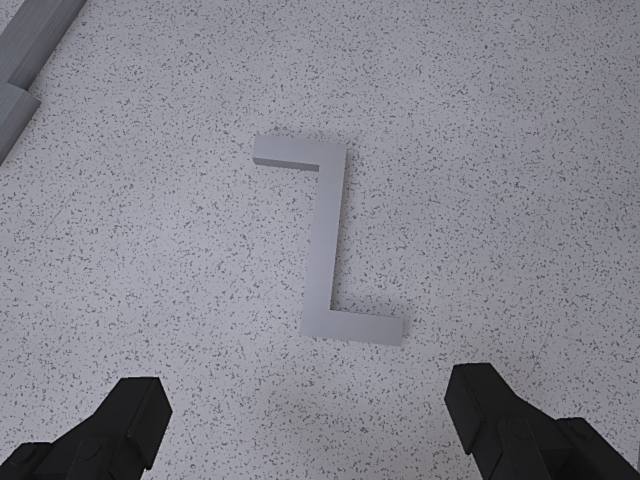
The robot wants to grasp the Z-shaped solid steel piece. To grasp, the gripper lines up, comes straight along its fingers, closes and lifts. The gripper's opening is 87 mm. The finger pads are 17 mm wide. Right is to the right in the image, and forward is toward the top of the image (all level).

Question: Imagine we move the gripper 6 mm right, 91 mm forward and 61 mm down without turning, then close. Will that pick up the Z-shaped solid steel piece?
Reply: No.

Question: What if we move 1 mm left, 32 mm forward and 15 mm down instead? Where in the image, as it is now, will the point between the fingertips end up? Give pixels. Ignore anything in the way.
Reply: [307, 286]

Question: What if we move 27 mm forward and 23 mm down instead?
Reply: [310, 297]

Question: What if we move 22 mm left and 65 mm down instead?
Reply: [266, 353]

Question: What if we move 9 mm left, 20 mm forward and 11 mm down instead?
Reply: [283, 319]

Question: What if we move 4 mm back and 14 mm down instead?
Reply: [309, 388]

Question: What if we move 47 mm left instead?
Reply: [156, 388]

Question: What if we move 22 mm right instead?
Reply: [380, 387]

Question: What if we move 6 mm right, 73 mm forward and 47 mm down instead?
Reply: [322, 203]
